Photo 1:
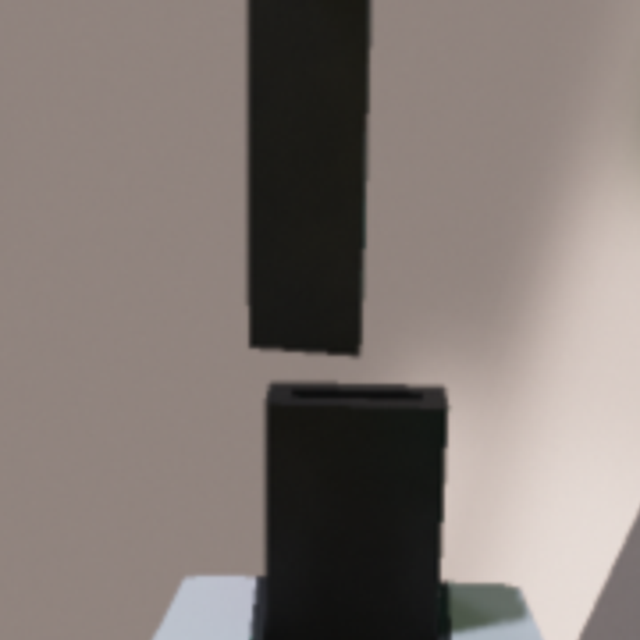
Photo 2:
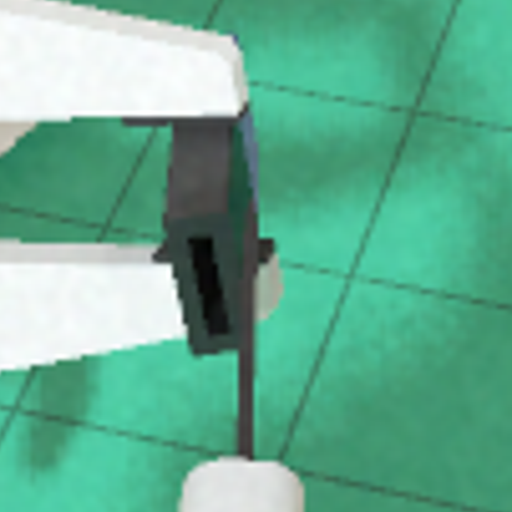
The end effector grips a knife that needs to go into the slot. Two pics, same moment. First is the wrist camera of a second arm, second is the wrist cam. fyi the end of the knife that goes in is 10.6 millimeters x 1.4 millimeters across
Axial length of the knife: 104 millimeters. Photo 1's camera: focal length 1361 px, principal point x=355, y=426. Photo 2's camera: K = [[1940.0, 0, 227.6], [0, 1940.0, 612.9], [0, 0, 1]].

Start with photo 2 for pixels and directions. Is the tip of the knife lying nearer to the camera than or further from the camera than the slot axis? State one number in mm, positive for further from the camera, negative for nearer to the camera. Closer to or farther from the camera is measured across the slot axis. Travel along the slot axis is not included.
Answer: -6.0
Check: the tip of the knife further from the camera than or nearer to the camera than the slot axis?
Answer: nearer
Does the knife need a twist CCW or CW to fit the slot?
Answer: It needs an 11° twist CCW.
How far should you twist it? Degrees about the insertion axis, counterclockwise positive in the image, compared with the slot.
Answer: +11
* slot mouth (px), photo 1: x=357, y=394
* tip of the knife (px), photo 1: x=304, y=351
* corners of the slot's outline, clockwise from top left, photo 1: x=292, y=389, x=422, y=392, x=423, y=400, x=291, y=397
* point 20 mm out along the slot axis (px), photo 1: x=362, y=169
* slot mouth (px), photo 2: x=209, y=286
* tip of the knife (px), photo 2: x=250, y=247
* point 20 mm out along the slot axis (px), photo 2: x=202, y=390
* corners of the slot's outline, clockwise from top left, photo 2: x=186, y=237, x=210, y=233, x=231, y=333, x=207, y=336
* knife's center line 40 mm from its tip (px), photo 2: x=243, y=474
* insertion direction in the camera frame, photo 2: [0.02, -0.62, 0.78]
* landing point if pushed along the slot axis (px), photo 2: x=250, y=236
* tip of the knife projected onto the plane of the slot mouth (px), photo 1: x=304, y=376
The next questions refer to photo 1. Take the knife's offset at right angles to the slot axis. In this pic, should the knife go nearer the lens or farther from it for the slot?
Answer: Nearer
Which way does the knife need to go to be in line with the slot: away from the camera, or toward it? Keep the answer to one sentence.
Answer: It needs to go toward the camera.
